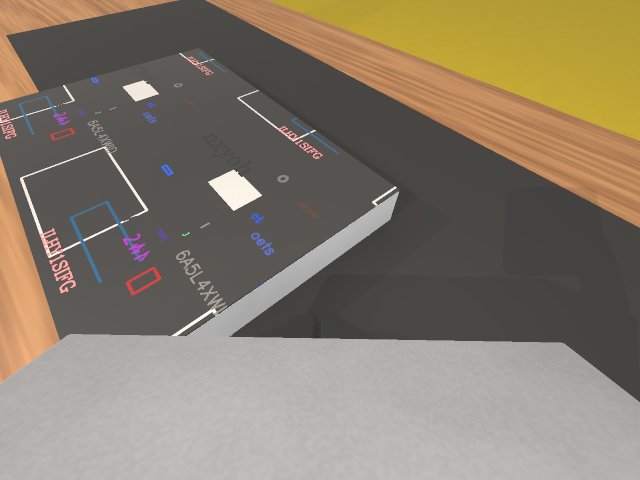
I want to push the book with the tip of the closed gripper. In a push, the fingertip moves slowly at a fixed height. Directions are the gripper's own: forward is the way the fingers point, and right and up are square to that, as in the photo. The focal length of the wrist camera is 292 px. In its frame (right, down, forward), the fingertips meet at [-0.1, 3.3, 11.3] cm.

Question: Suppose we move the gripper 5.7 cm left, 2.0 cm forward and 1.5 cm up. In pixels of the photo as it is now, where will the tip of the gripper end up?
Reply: [187, 267]

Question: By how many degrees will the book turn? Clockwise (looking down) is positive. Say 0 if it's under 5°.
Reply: 11

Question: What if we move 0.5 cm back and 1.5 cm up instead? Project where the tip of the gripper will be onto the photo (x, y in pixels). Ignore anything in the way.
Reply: [317, 296]

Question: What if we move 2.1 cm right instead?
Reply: [372, 326]

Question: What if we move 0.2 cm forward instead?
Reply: [317, 322]
